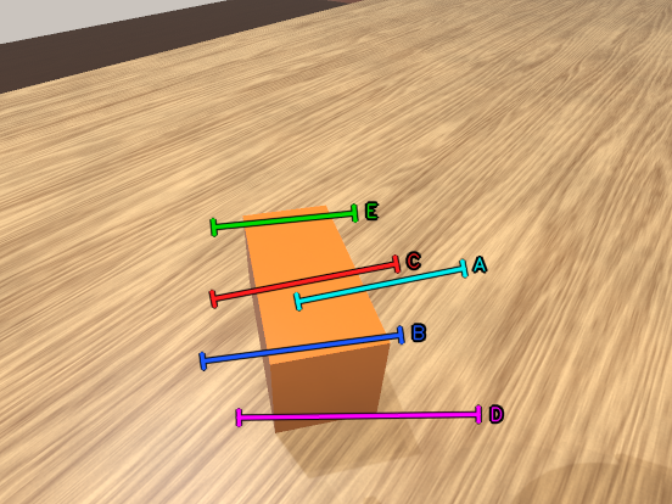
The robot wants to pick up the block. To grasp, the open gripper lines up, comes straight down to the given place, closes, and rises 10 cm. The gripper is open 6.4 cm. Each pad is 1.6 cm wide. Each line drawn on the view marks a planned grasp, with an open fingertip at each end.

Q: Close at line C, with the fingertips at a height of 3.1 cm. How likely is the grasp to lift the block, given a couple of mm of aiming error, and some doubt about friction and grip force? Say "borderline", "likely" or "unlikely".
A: likely
